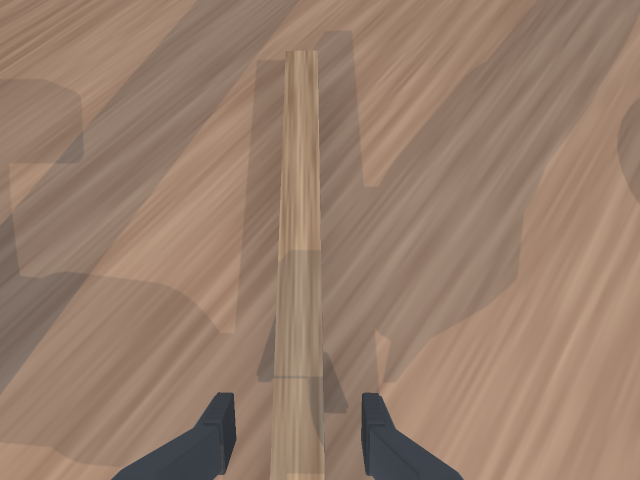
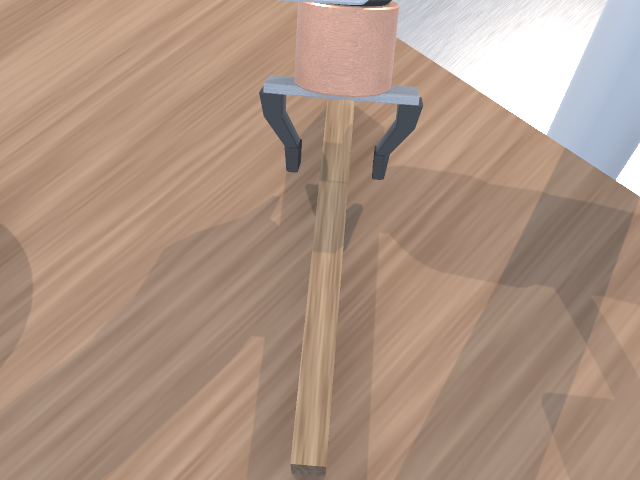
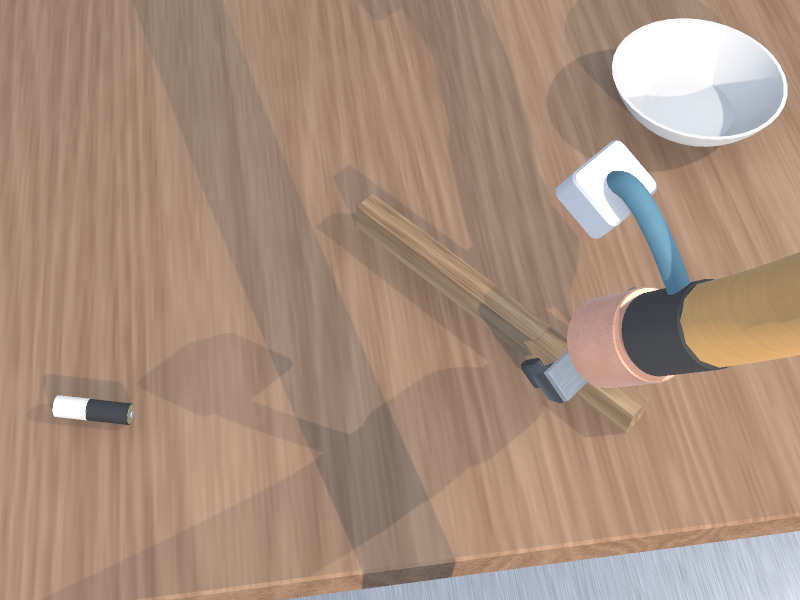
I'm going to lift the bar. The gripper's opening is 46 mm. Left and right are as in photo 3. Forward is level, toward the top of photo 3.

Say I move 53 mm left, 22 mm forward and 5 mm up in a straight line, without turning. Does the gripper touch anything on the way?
Yes
